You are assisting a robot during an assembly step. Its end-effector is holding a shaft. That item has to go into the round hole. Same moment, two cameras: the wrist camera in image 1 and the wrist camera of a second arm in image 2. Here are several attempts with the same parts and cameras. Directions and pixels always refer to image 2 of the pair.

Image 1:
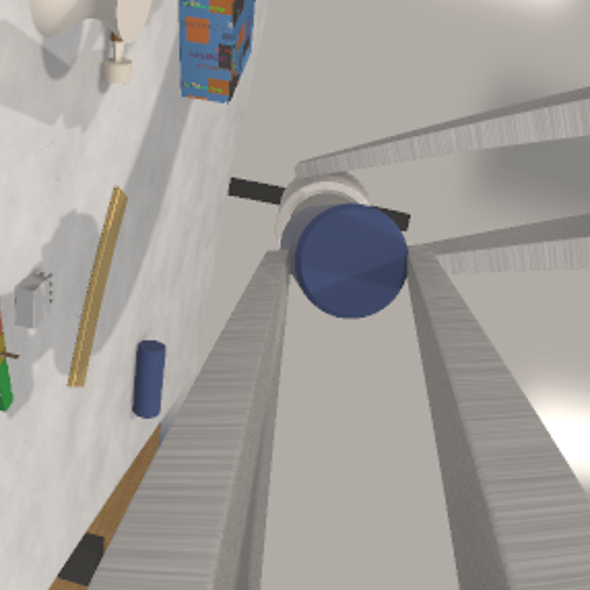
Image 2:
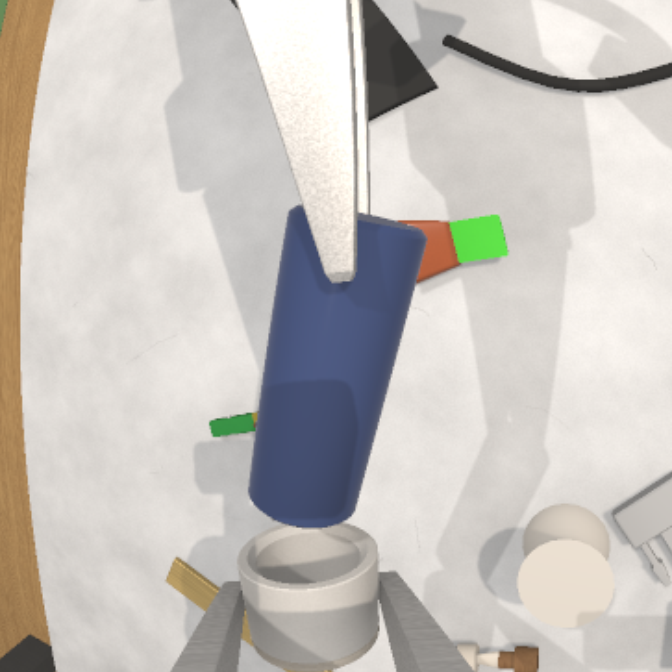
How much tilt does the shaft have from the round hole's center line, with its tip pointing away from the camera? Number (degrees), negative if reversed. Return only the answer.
+11
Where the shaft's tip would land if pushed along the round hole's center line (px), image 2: (306, 546)

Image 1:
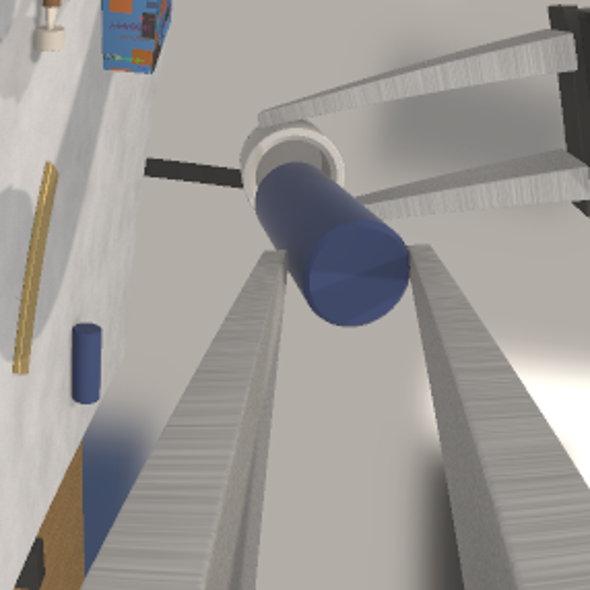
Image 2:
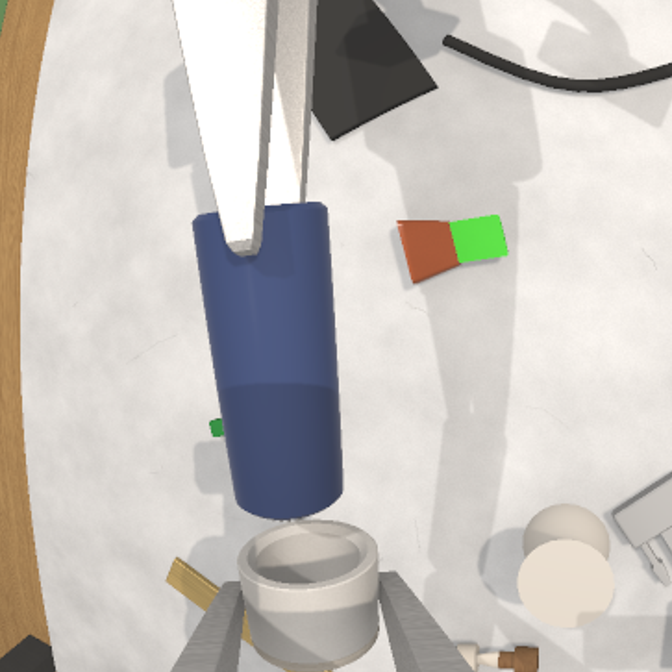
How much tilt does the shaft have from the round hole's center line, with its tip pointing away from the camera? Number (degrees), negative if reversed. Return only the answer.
+6
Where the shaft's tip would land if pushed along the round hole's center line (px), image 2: (295, 546)

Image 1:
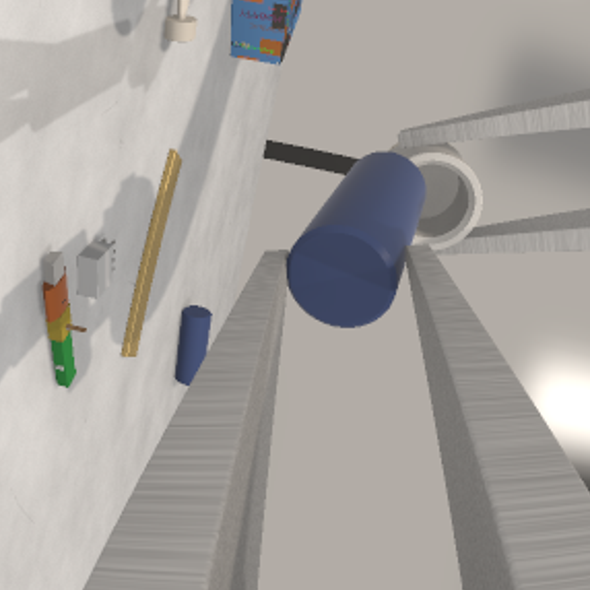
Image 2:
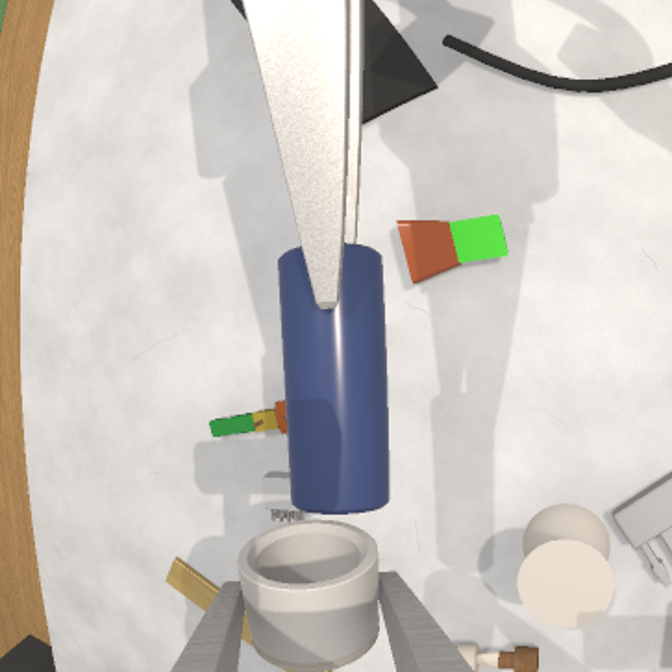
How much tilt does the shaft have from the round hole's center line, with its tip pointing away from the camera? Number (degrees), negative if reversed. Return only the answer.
-13
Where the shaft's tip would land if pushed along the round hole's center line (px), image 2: (341, 522)

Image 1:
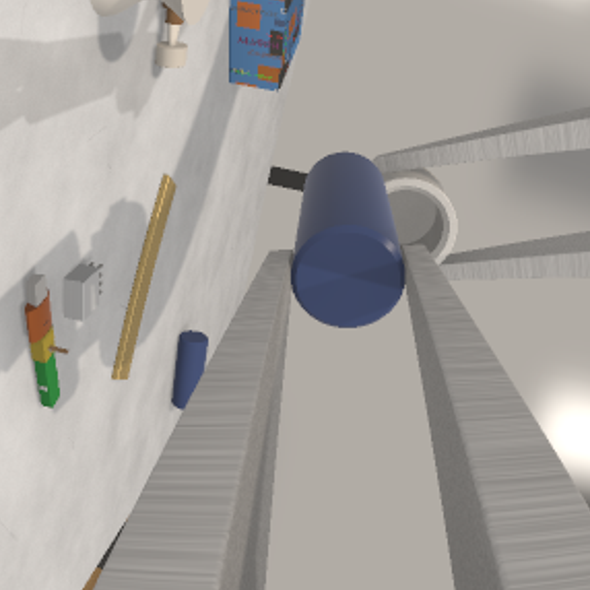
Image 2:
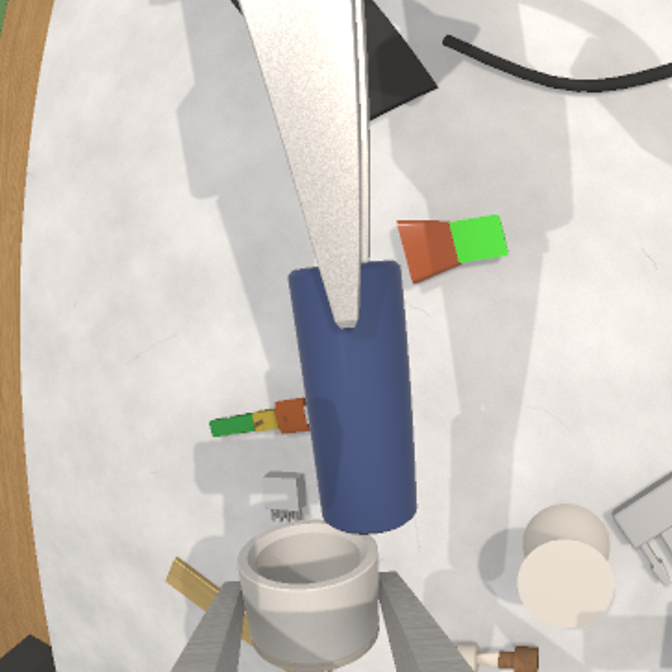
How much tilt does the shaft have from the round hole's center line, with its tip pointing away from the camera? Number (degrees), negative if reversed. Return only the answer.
+1
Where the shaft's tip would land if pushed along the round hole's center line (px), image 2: (369, 516)

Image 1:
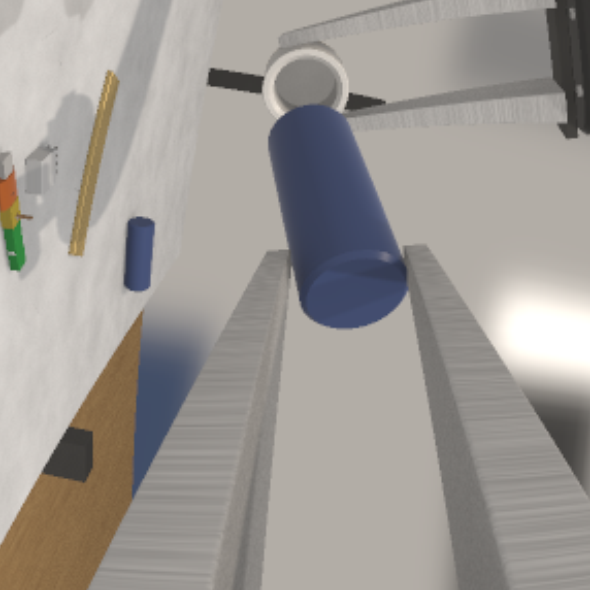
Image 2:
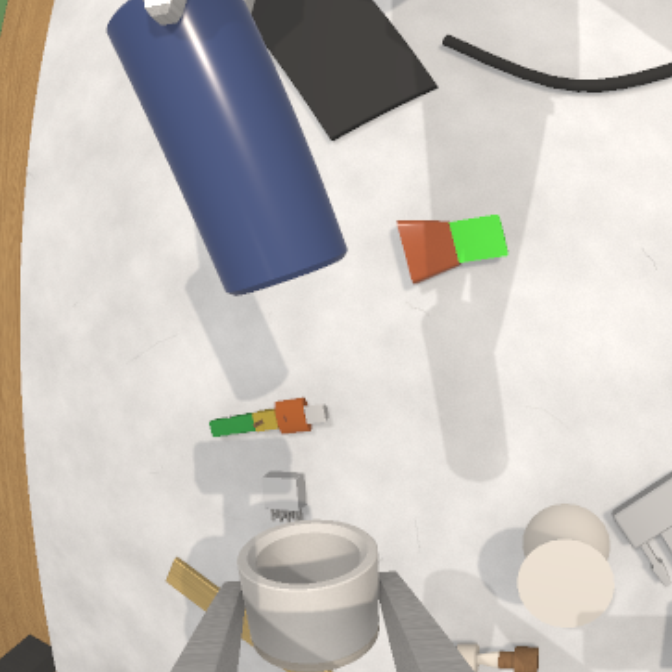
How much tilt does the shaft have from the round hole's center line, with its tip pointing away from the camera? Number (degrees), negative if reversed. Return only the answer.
+4
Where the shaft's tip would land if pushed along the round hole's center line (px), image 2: (314, 551)

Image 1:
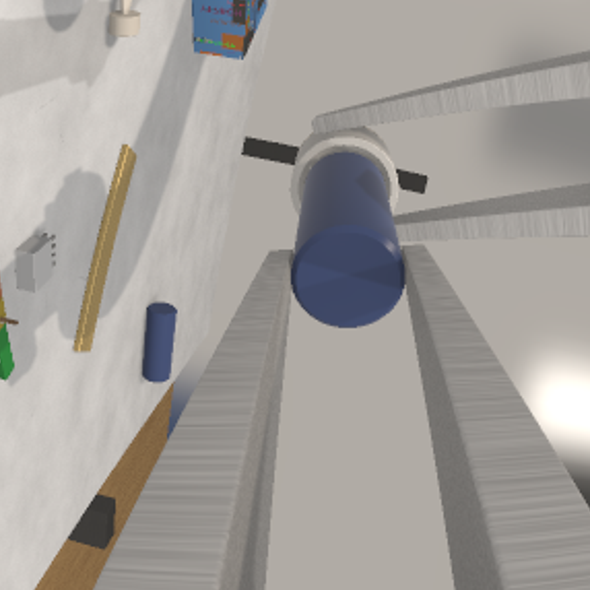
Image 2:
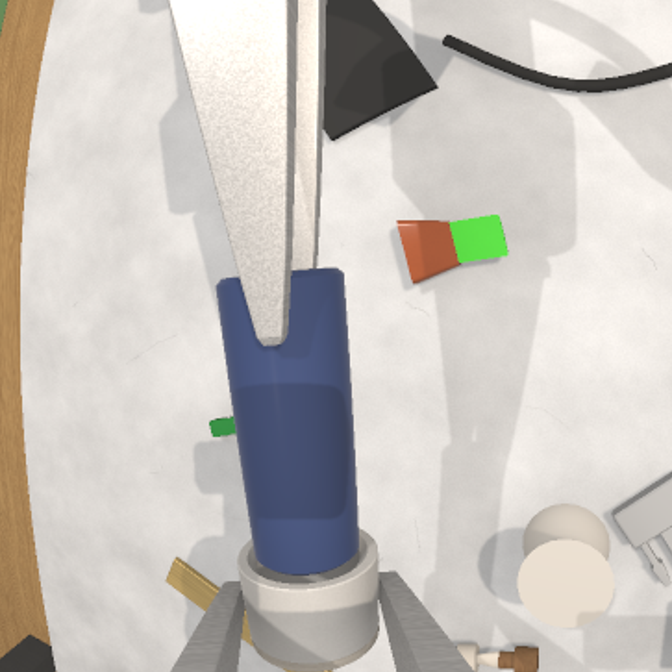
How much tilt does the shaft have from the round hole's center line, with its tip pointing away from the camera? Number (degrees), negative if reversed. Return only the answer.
0
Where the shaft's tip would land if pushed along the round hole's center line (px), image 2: (307, 550)
